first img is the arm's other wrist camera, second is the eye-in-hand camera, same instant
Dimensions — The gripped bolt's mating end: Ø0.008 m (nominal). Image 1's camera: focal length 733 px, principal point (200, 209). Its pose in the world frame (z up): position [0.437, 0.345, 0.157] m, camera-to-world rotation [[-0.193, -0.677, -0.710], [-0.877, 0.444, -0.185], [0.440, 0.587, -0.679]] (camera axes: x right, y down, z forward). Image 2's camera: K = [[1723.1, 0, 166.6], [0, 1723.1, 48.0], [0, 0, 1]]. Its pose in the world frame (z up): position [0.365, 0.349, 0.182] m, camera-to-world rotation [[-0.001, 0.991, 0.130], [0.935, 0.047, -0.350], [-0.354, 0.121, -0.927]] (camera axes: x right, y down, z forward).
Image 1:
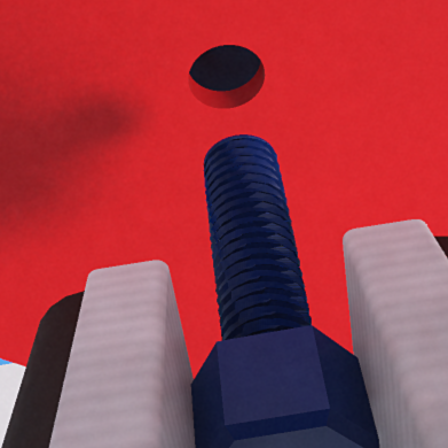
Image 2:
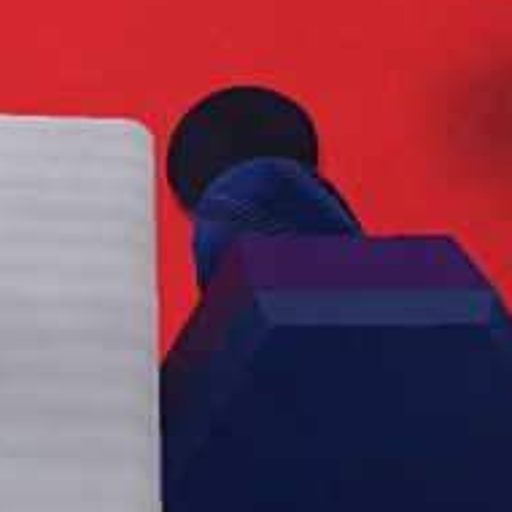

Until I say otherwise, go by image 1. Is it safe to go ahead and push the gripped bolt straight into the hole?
Yes. It's lined up and straight, so push it straight in.
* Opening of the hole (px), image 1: (226, 77)
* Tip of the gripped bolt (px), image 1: (239, 161)
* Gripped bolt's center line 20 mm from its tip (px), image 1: (264, 317)
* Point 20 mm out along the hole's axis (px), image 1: (245, 194)
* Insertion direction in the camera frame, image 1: [-0.07, -0.71, 0.70]
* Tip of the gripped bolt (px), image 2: (270, 234)
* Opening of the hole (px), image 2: (245, 164)
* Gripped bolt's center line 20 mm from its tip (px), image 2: (320, 362)
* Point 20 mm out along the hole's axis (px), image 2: (279, 250)
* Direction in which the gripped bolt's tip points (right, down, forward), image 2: [-0.03, -0.13, 0.99]
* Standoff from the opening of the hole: 15.4 mm
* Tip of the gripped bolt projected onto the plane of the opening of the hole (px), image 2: (246, 171)
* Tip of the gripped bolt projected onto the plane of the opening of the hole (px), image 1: (225, 75)
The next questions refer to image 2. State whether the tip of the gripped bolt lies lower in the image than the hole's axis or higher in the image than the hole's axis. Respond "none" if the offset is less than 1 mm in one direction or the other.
none
